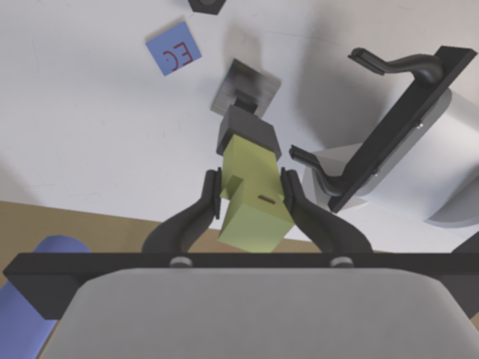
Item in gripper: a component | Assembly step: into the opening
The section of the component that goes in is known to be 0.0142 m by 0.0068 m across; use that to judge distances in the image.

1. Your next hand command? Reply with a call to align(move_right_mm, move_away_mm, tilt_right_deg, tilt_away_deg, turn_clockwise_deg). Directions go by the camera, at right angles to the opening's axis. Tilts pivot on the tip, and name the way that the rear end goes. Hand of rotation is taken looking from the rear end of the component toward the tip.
align(0.3, -0.4, 0, 0, 0)
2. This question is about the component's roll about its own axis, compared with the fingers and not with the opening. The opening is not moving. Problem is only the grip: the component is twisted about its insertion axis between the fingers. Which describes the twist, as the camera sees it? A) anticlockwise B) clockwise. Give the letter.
B
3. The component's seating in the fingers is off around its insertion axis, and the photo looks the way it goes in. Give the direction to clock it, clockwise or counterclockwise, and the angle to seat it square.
counterclockwise, 27.5°
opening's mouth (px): (245, 105)
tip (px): (246, 115)
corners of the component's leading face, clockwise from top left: (239, 106), (257, 116), (252, 124), (234, 115)
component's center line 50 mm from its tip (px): (248, 152)
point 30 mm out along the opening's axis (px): (246, 121)
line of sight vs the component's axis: 20.1 degrees
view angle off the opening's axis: 17.9 degrees
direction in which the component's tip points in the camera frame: [-0.01, -0.57, 0.82]
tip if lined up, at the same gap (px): (246, 115)
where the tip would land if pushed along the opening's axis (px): (245, 106)
